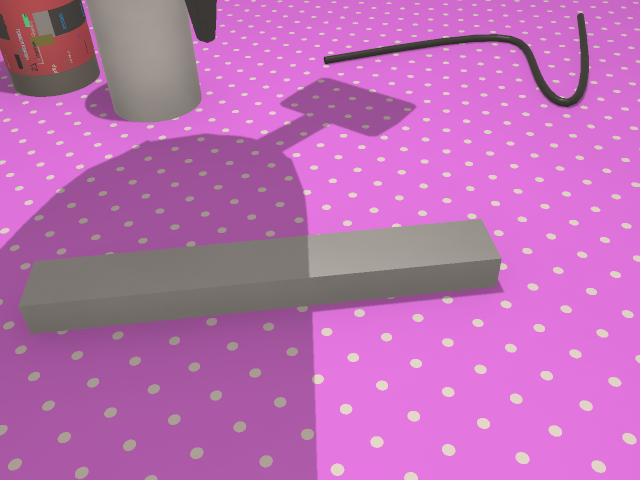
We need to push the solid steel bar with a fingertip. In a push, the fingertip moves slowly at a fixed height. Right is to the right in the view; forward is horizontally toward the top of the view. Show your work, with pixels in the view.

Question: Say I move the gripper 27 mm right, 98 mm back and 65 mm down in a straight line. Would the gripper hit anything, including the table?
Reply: Path of the gripper's tip: [206, 40] to [262, 283]
Height above the table: 70 mm to 5 mm
After 101 mm, a finger hits the solid steel bar at [251, 240].
Answer: Yes.
